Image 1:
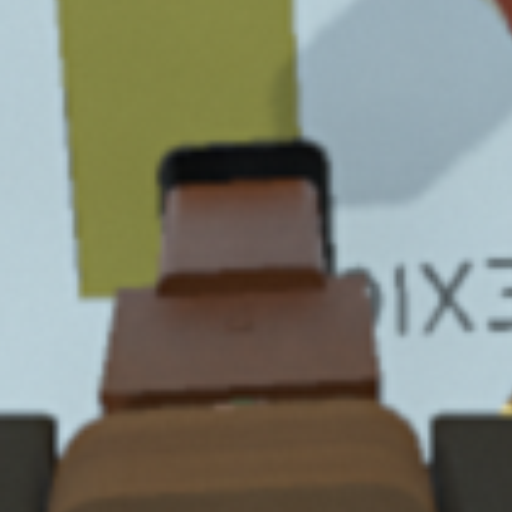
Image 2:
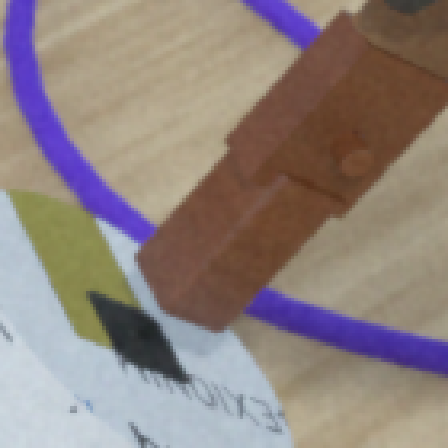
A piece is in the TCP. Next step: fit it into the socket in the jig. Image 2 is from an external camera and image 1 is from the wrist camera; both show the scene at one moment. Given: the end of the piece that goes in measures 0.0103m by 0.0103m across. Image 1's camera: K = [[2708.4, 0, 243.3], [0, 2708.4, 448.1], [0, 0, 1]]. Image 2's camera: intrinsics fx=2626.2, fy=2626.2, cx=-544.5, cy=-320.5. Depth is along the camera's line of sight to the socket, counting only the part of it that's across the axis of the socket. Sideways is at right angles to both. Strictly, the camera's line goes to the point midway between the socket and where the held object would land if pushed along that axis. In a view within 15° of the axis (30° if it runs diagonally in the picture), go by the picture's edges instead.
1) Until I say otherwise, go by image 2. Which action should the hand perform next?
It's lined up and straight, so push it straight in.
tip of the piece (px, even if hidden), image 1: (244, 254)
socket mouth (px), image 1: (247, 226)
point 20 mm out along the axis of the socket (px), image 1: (247, 300)
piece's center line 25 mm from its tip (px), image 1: (244, 359)
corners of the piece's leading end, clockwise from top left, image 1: (169, 189), (311, 181), (318, 319), (178, 326)
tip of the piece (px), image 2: (175, 295)
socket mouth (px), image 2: (137, 337)
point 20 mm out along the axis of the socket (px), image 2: (241, 224)
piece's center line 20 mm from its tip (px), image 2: (281, 180)
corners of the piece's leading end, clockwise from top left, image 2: (131, 255), (189, 278), (221, 336), (161, 312)
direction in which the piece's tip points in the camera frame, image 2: [-0.52, 0.77, 0.37]
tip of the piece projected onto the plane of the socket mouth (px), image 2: (136, 337)
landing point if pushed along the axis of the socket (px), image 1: (244, 228)
